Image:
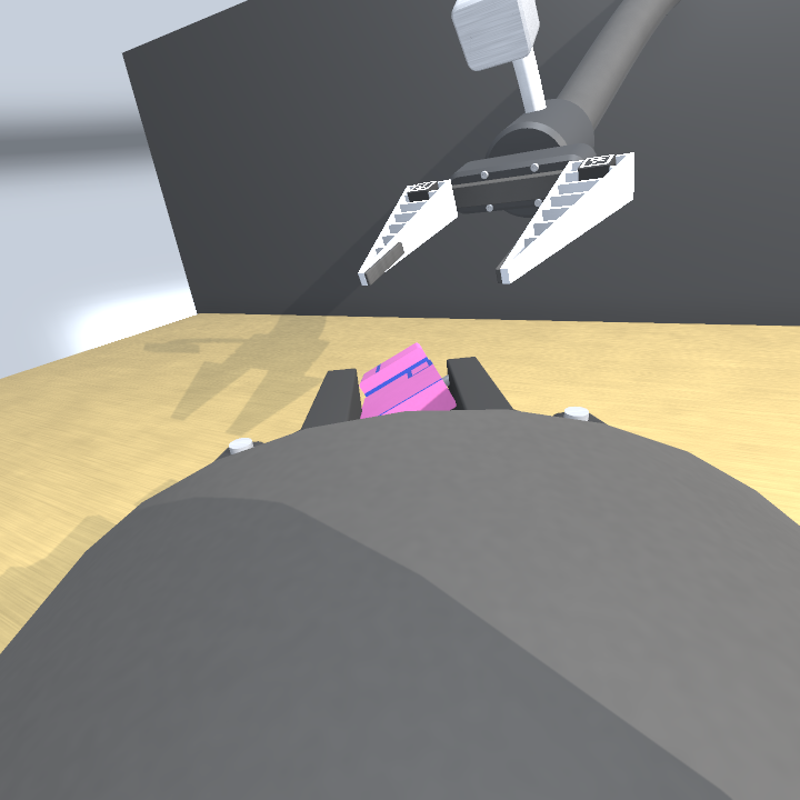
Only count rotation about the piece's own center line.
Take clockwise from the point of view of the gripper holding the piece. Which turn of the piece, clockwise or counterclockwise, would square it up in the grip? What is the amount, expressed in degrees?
clockwise, 26°
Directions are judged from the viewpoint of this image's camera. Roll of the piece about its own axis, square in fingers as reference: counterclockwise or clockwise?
counterclockwise
